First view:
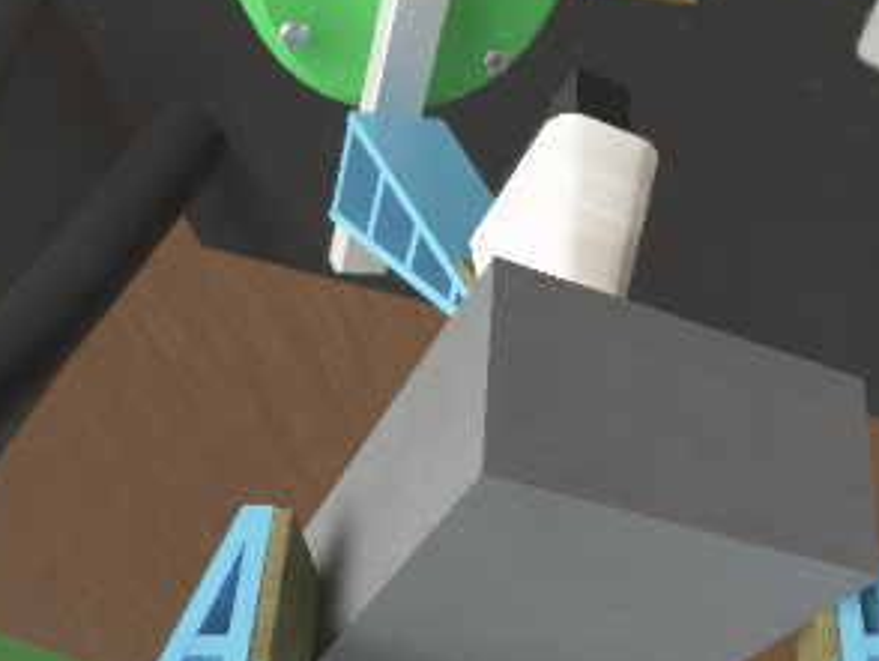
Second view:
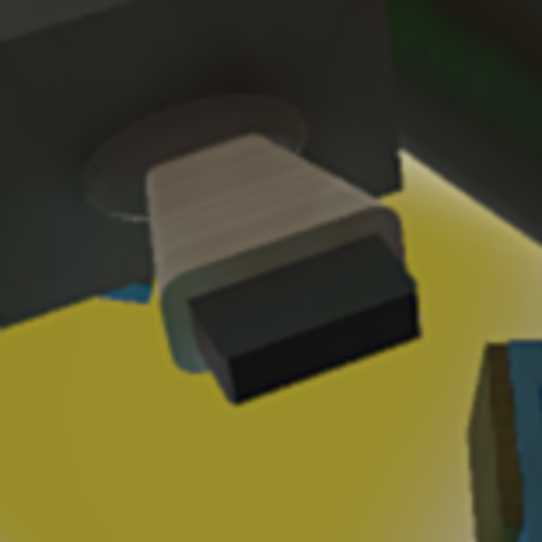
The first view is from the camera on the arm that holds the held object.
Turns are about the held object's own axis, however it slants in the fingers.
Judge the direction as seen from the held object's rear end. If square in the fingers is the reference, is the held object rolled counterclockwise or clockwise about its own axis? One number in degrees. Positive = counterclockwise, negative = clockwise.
-28

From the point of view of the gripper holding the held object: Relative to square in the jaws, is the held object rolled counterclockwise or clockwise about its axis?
Clockwise

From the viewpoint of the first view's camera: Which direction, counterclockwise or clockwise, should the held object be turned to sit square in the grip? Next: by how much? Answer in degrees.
Counterclockwise, 28 deg

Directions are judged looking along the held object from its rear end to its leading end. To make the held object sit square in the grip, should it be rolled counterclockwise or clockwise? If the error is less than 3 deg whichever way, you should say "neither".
Counterclockwise
